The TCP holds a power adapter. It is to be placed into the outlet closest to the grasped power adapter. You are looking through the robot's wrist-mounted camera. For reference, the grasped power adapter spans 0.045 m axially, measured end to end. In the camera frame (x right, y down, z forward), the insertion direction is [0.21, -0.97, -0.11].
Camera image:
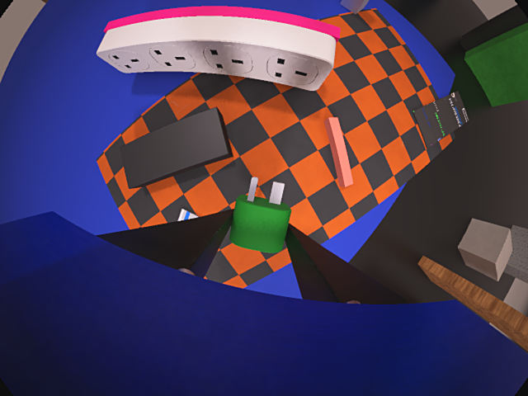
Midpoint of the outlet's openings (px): x=291, y=71
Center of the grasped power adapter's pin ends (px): x=268, y=180
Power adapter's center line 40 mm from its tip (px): x=257, y=233
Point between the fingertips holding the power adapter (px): x=259, y=220
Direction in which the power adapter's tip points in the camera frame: [0.21, -0.97, -0.12]
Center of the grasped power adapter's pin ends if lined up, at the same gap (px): x=268, y=180
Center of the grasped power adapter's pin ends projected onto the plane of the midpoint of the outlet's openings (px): x=291, y=71
